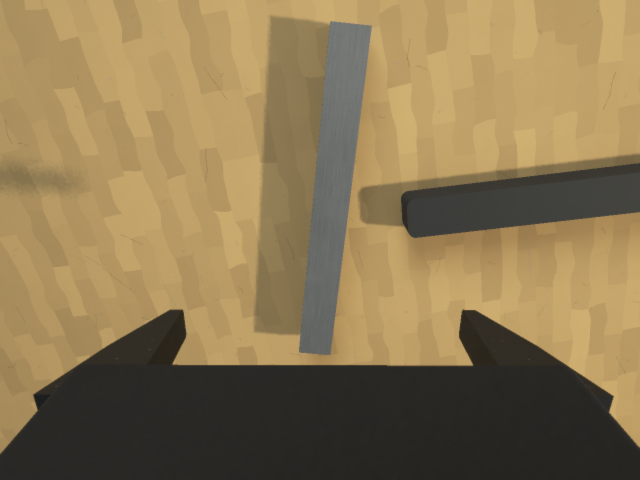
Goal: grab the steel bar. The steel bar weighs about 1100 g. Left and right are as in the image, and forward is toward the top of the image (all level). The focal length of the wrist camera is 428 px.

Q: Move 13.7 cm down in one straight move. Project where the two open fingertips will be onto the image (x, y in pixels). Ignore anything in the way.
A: (245, 216) and (399, 216)

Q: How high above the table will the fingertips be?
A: 1.3 cm

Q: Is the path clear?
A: No
